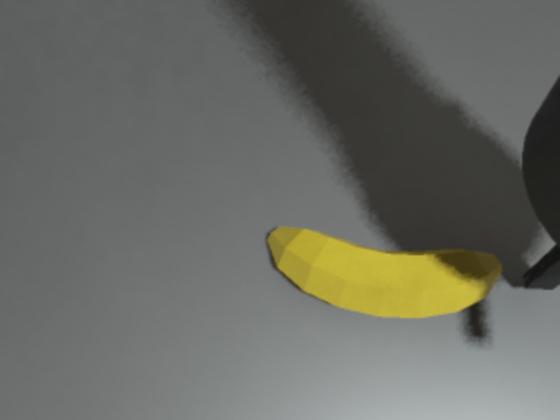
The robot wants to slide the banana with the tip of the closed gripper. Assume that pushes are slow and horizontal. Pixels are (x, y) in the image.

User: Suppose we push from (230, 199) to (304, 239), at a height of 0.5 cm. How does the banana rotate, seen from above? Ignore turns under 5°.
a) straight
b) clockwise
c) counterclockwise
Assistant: a
